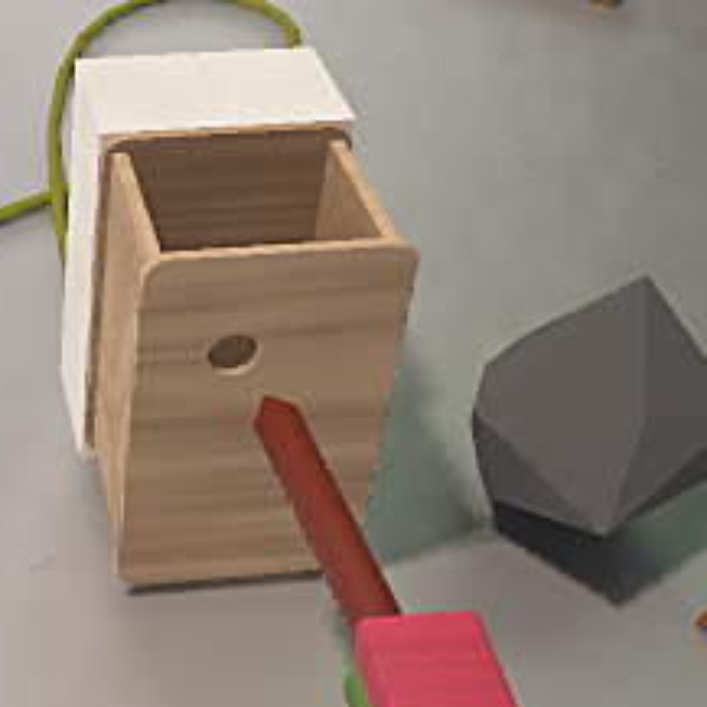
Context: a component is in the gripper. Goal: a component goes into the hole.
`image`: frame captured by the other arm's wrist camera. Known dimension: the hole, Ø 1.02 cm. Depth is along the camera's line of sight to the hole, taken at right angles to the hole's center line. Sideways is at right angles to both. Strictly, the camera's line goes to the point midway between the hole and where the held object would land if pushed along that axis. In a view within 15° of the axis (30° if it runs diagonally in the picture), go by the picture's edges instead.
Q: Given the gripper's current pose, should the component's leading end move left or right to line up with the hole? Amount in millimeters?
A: left, 3 mm

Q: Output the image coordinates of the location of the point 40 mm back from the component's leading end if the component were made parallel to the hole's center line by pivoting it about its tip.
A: [334, 572]

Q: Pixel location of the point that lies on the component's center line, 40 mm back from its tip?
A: [351, 572]

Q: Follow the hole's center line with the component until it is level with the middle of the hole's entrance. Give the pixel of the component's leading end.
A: [252, 362]

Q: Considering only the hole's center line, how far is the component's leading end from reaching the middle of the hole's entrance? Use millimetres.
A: 10 mm

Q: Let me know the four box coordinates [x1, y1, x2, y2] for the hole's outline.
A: [207, 334, 259, 374]

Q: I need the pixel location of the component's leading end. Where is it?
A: [267, 399]

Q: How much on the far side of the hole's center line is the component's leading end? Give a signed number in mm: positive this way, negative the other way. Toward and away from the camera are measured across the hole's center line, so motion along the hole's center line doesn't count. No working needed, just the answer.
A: 4

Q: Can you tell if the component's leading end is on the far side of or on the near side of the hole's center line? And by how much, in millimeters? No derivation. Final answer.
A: far side, 4 mm

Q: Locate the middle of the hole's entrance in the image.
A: [233, 354]

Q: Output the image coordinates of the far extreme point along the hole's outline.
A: [240, 372]

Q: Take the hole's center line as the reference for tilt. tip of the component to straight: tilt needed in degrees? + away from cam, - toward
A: +2°

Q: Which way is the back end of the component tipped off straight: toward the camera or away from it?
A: The back end is tipped away from the camera.

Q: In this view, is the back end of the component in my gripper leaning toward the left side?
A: No

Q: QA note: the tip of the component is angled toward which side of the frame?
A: Left

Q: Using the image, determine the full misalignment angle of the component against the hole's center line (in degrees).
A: 4 degrees
